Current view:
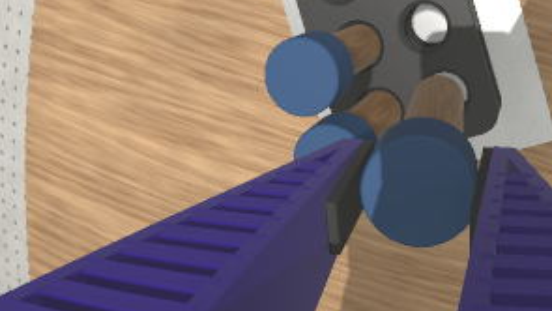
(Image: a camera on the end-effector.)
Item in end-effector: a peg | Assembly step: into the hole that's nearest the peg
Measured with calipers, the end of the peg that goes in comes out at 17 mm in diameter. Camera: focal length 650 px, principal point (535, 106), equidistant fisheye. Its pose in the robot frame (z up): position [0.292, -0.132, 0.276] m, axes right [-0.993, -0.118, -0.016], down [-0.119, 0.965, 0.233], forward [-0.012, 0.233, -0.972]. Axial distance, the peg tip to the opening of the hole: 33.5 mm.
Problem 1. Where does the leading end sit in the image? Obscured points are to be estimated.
(438, 99)

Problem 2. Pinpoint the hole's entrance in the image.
(444, 95)

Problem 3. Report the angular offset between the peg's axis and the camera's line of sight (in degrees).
12.6

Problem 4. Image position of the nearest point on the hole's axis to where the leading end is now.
(429, 116)

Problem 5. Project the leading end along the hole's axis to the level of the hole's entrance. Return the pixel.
(452, 79)

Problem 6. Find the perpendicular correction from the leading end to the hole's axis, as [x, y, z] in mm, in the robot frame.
[2.6, 6.4, 0.0]

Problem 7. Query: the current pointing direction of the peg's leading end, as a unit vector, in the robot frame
[0.11, 0.02, -0.99]

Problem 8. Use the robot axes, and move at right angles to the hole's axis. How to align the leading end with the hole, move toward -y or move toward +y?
+y

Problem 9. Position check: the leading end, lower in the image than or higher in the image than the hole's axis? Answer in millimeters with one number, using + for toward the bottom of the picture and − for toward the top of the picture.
-6

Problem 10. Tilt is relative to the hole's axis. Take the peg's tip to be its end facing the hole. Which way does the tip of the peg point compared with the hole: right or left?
Left
